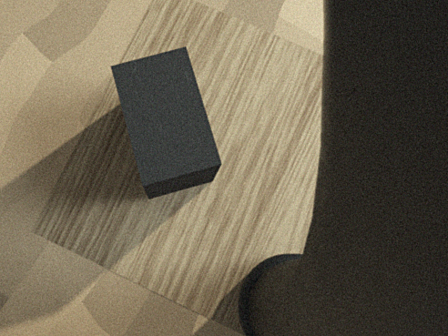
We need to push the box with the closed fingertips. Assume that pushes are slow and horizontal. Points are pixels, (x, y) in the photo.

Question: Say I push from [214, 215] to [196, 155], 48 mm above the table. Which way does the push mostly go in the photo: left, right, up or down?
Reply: up

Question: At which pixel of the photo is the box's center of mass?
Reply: [166, 128]

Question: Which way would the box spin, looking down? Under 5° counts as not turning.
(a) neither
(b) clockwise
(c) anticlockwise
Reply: c
